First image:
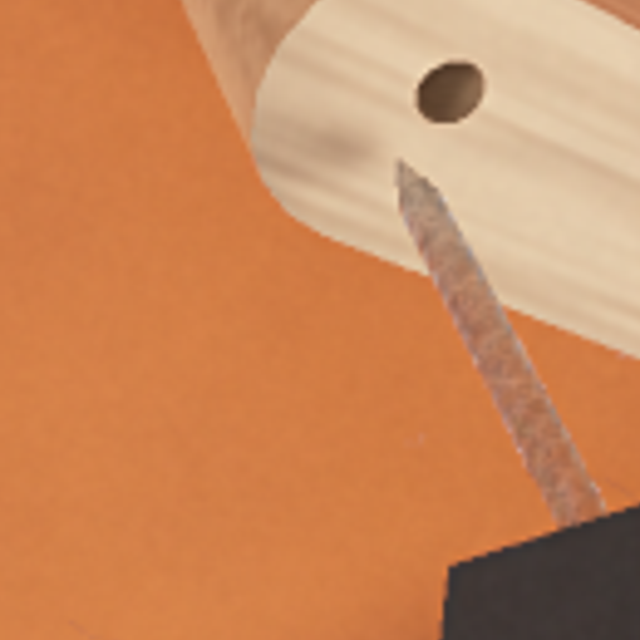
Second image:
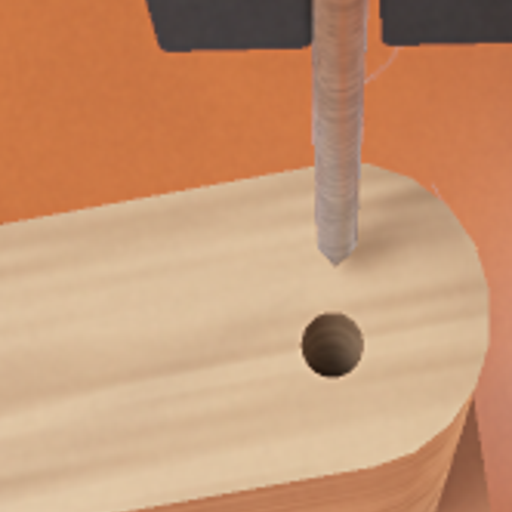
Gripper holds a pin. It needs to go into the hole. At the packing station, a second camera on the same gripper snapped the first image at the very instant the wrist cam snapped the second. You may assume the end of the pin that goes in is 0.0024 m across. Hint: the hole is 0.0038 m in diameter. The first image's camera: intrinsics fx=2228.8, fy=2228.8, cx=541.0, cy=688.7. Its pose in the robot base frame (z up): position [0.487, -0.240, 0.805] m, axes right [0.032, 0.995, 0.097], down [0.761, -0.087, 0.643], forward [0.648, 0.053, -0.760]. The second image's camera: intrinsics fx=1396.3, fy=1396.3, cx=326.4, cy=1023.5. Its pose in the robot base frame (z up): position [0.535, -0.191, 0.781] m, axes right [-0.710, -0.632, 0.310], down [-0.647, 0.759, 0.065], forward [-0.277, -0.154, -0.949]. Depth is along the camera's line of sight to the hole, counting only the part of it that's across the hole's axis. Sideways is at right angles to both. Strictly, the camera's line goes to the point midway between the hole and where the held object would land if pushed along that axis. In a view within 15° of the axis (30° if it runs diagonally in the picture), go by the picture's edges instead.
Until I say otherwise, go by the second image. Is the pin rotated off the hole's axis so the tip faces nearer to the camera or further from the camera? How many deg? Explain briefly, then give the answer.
If it were straight, the pin would be seen about 21° from end-on
It's seen about 21° from end-on
Its tail end leans 21 - 21 = 0°
Answer: 0°
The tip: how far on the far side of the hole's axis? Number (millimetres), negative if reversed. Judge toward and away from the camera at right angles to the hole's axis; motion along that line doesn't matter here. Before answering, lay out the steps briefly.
The second image: tip at (336, 263), hole at (332, 345)
The first image: tip at (399, 162), hole at (450, 92)
Let g be the gap along the axis, d the offset away from the second image's camera, and s the offset to the right in the second image
s ≈ 0.2 mm
In the second image it looks 4.4 mm out along the axis: 0.32 g + 0.95 d = 4.4
In the first image it looks 1.7 mm out along the axis: 0.64 g + 0.25 d - 0.73 s = 1.7
Solving: g = 1.2 mm, d = 4.2 mm
Answer: +4.2
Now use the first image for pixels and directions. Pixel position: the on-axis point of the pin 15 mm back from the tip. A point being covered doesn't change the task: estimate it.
(496, 351)
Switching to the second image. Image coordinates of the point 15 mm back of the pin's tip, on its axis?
(337, 136)
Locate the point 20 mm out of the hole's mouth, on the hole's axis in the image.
(333, 192)
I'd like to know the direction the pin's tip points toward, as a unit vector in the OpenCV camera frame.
[0.00, -0.13, 0.99]
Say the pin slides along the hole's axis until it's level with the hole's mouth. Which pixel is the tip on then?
(335, 272)
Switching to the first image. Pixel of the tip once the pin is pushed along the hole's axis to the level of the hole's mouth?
(392, 148)
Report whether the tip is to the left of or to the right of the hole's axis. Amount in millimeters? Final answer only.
Left, 4.0 mm
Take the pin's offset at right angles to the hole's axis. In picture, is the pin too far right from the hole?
No
